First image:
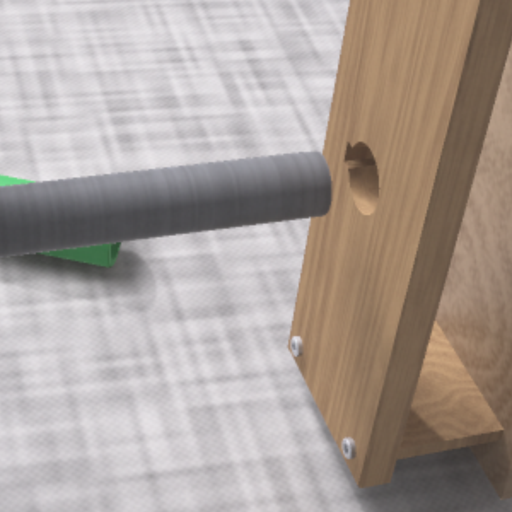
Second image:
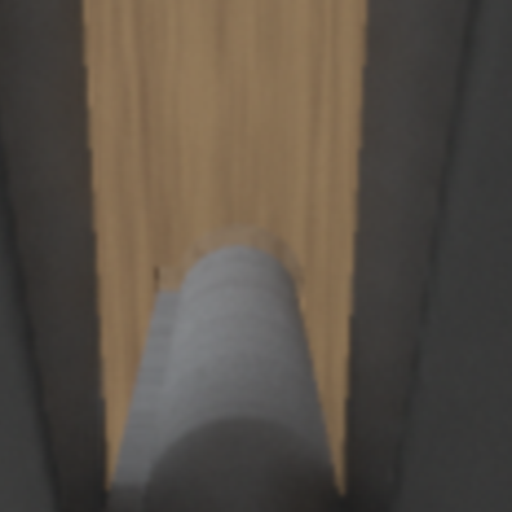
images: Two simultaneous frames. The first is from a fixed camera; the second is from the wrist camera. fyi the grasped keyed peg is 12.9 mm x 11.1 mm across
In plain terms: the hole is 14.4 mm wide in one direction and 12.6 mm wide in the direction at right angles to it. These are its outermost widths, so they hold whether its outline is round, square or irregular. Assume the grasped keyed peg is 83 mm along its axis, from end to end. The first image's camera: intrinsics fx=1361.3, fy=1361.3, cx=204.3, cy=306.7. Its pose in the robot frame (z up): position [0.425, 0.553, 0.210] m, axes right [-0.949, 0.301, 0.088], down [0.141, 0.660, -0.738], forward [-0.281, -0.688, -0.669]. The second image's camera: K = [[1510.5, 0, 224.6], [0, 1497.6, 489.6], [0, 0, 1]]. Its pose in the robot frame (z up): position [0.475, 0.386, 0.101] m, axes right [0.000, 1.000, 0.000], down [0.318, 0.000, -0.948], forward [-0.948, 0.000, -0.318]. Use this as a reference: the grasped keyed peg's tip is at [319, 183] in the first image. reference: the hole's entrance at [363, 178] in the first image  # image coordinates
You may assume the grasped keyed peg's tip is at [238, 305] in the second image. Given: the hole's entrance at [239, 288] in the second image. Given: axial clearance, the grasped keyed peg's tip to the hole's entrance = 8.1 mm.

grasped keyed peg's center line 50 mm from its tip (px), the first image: [27, 218]
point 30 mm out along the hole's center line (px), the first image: [196, 199]
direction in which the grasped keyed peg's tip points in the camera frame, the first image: [0.95, -0.14, 0.28]
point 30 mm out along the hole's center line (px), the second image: [242, 361]
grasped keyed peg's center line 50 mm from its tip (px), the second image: [241, 471]
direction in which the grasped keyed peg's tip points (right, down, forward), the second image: [0.01, -0.32, 0.95]
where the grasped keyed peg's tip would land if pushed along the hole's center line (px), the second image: [238, 288]
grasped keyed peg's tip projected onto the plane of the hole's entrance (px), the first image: [363, 178]

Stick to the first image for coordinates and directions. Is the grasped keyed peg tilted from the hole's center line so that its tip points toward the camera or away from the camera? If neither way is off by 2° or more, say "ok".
ok

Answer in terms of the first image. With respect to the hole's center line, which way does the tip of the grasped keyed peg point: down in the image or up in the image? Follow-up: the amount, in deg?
0°

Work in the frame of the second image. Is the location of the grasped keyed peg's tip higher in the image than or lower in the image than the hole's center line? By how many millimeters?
0.0 mm
